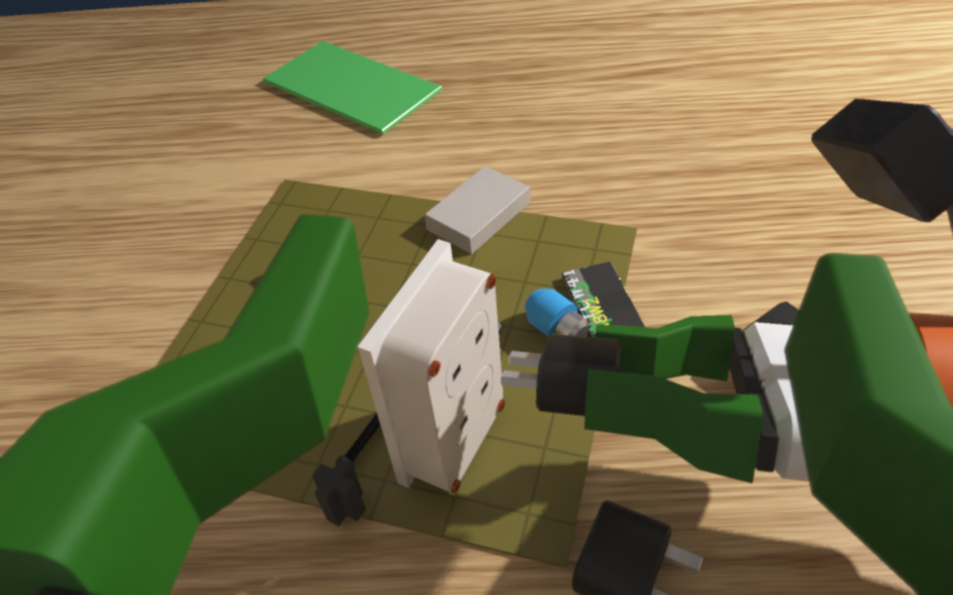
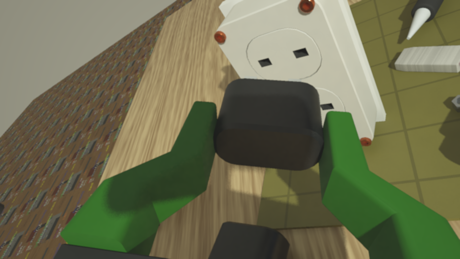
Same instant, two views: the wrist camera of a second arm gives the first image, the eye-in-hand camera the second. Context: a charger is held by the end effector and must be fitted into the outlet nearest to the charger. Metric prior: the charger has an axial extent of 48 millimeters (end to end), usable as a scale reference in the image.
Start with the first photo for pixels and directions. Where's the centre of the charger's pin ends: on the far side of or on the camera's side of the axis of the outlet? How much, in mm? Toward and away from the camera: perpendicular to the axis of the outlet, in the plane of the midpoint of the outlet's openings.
0.0 mm
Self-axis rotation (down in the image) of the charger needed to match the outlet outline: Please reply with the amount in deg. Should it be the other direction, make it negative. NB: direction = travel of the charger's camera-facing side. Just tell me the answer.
30
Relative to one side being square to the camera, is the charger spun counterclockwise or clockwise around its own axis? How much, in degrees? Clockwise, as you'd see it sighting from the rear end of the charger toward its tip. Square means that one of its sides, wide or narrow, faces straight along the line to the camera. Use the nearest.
24° counterclockwise
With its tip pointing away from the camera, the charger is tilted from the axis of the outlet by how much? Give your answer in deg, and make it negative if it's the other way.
-8
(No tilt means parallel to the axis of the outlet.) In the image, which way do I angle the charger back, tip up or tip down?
Tip up
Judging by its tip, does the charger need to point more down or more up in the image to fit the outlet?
up
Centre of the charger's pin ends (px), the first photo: (505, 367)
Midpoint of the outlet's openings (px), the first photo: (468, 354)
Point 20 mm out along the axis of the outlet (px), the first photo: (508, 368)
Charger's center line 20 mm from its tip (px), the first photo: (551, 371)
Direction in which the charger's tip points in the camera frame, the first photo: [-0.98, -0.08, 0.19]
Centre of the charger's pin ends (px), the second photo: (272, 80)
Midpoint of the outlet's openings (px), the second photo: (282, 58)
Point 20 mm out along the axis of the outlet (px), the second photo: (271, 82)
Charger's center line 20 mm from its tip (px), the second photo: (270, 105)
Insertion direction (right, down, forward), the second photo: [0.37, -0.75, 0.55]
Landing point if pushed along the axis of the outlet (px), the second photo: (282, 57)
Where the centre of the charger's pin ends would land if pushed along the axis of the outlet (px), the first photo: (468, 353)
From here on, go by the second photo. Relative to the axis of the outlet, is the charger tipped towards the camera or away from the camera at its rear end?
Towards
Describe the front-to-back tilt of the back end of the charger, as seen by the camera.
Leaning toward the camera
